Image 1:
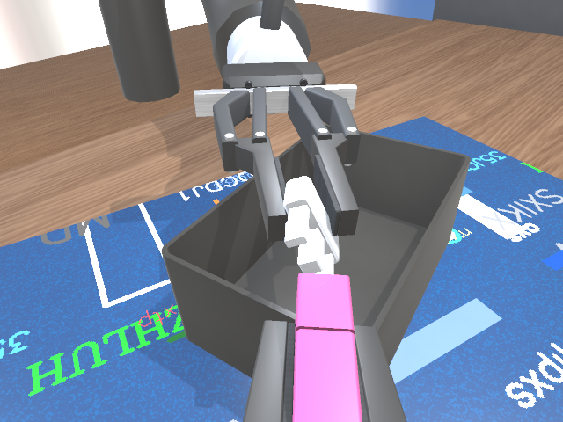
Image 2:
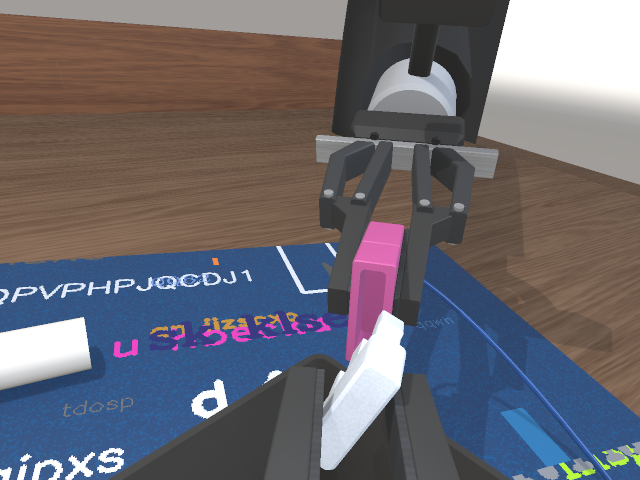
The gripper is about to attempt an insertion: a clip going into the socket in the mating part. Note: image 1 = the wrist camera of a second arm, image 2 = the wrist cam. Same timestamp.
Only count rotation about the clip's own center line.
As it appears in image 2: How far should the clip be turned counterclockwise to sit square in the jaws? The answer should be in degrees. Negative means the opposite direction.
25
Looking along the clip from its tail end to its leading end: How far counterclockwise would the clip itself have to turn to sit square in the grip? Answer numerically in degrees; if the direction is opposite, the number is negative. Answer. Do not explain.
25
